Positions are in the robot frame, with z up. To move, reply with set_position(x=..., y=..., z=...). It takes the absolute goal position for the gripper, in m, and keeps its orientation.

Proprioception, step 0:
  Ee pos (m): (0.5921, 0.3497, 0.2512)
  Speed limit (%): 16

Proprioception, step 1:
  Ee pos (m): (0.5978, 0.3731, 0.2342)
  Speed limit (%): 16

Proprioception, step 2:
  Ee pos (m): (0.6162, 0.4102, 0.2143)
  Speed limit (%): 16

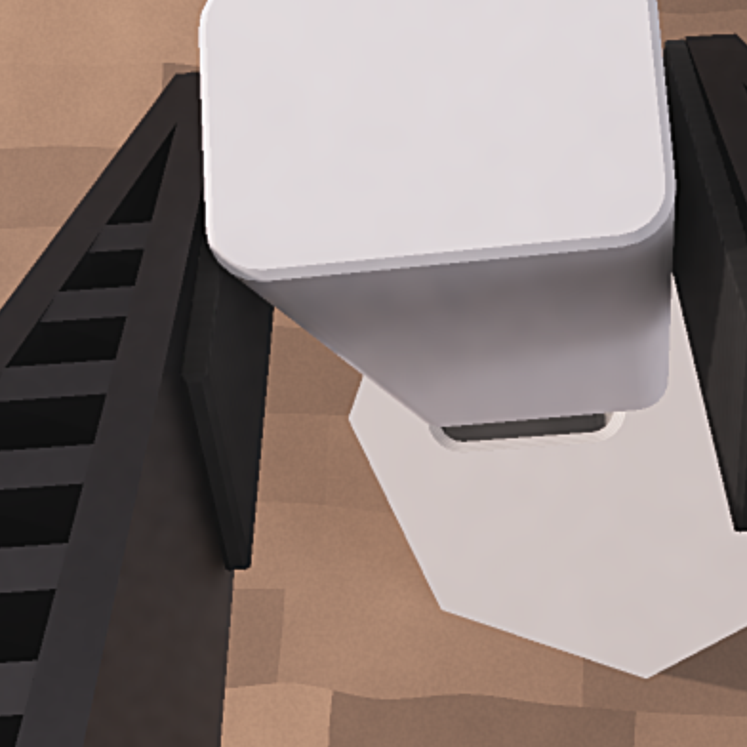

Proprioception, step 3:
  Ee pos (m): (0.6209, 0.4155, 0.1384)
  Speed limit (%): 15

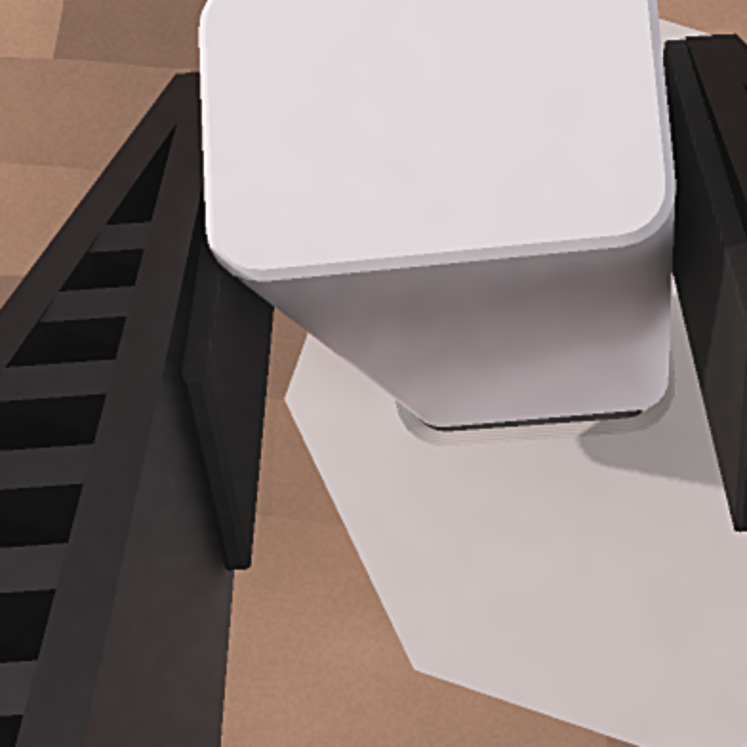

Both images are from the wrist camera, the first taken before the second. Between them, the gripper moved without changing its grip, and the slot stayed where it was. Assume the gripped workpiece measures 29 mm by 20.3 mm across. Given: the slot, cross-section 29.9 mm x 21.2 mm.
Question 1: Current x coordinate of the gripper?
0.6209 m
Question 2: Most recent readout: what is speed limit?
15%
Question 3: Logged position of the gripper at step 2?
(0.6162, 0.4102, 0.2143)
